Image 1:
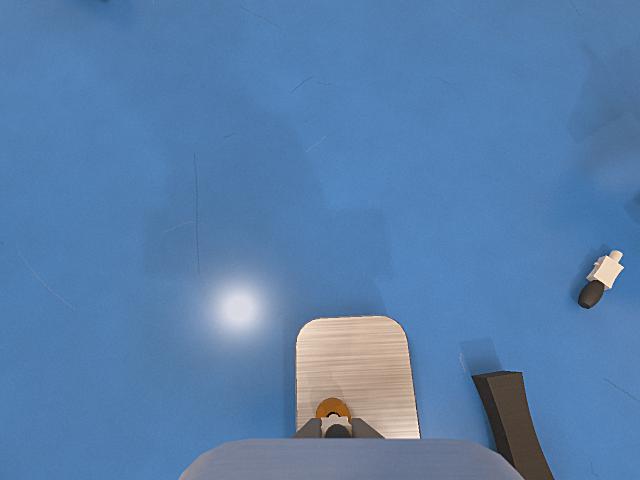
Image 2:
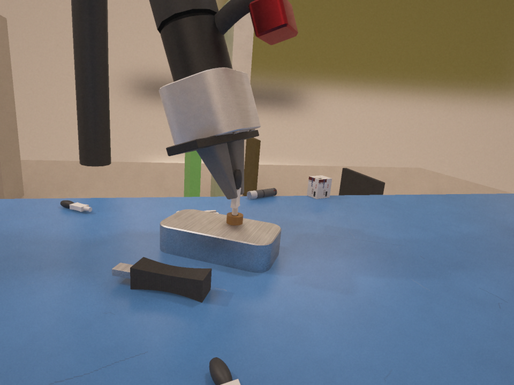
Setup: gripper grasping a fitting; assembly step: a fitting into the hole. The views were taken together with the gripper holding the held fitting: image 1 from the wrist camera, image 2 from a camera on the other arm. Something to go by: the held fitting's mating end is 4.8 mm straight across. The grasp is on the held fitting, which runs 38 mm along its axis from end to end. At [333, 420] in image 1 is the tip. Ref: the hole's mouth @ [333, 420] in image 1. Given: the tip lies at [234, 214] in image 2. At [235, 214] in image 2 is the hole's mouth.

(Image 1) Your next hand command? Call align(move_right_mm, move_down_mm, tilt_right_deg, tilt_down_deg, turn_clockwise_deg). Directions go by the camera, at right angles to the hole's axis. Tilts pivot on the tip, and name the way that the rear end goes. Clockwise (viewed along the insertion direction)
align(-0.2, -0.2, 0, 0, 0)
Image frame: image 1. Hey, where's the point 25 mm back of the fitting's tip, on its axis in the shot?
[337, 437]
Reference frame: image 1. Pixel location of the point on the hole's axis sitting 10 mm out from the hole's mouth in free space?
[334, 425]
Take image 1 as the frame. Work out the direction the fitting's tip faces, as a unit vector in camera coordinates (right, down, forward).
[0.00, 0.34, 0.94]
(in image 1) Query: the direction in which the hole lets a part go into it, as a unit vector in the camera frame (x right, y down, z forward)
[0.00, 0.34, 0.94]
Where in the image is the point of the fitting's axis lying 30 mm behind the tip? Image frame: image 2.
[237, 179]
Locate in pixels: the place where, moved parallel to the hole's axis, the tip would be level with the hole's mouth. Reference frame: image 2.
[234, 214]
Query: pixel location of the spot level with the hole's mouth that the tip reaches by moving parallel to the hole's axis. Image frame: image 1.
[333, 420]
